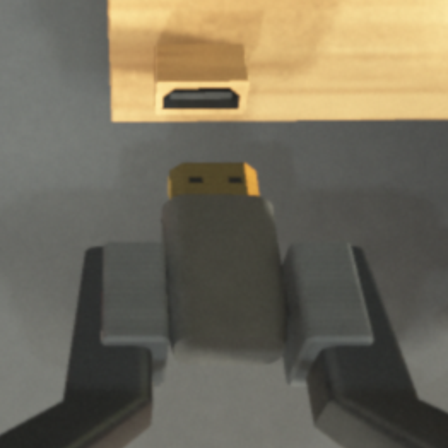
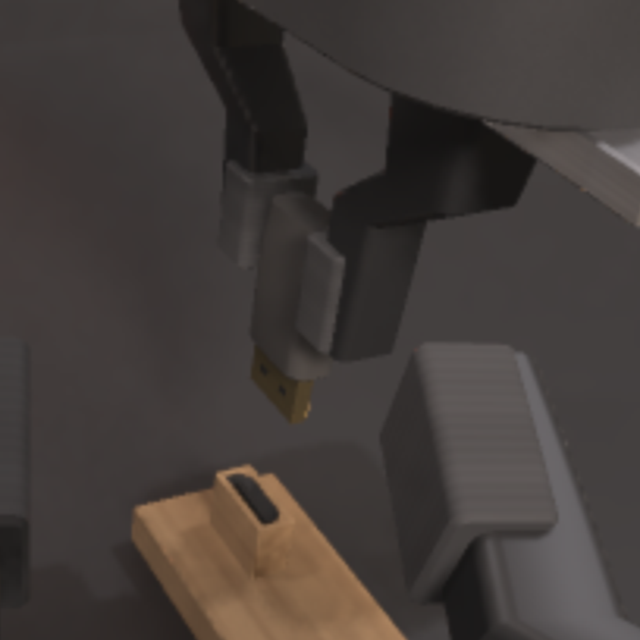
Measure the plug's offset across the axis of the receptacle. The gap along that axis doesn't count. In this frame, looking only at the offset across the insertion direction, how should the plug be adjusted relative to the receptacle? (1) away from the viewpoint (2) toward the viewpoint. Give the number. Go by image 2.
2

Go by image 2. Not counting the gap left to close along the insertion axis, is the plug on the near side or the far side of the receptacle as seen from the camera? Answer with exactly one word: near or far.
far

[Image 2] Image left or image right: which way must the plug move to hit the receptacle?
Image left
